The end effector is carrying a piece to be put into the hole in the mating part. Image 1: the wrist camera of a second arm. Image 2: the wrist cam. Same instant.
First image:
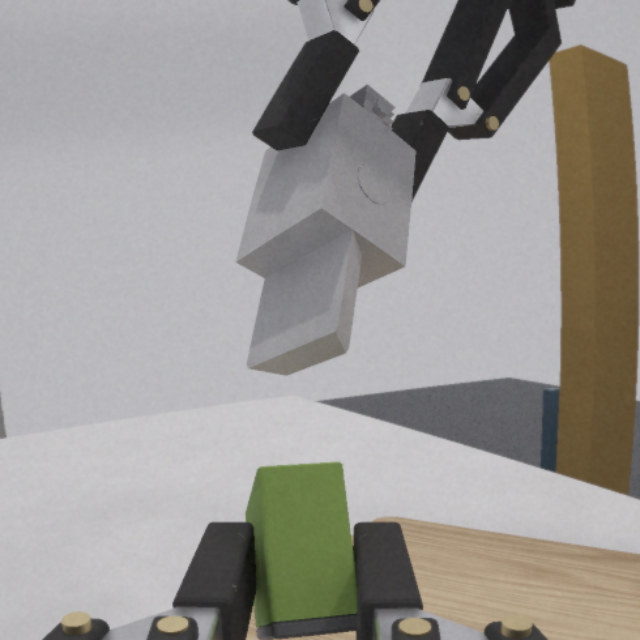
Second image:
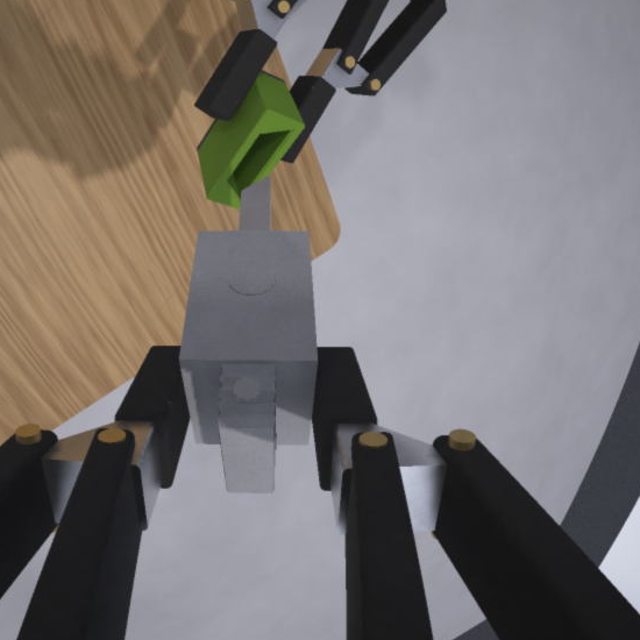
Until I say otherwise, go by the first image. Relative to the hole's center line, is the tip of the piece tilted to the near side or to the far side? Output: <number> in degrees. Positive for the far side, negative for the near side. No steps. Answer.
-2
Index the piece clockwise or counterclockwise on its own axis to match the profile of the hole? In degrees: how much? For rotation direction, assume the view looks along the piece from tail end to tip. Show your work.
Across its tip, its midline runs from x=288, y=351 to x=314, y=365
Matched to the hole, that would run from x=284, y=354 to x=318, y=361
So it's rolled about 32° counterclockwise
Answer: 32 degrees clockwise
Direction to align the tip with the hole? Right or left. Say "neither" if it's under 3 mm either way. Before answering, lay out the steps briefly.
Tip at x=301, y=358, hole at x=287, y=490
Gap along the axis ≈ 31.0 mm
Pushed straight in, it lands at x=315, y=488
Its miss has a component of 28.6 px right
Scale that way ≈ 4.61 px/mm
Offset = 28.6 / 4.61 = 6.2 mm
Answer: left
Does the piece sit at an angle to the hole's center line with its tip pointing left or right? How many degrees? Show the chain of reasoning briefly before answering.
Tip at x=301, y=358
50 mm back along its center line: x=330, y=197
If it were straight, that would be at x=284, y=191
The difference has a component of 45.7 px right
At about 3.74 px/mm, that's 45.7 / 3.74 = 12.2 mm
Its tail end leans asin(12.2 / 50) = 14° that way, so its tip points left
Answer: 14 degrees left
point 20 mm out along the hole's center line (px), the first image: x=278, y=404
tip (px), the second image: x=256, y=218
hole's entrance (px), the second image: x=254, y=163
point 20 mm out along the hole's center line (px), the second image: x=265, y=201
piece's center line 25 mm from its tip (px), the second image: x=254, y=273
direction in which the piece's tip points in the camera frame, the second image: [0.02, -0.71, 0.70]
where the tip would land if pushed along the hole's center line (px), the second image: x=239, y=157
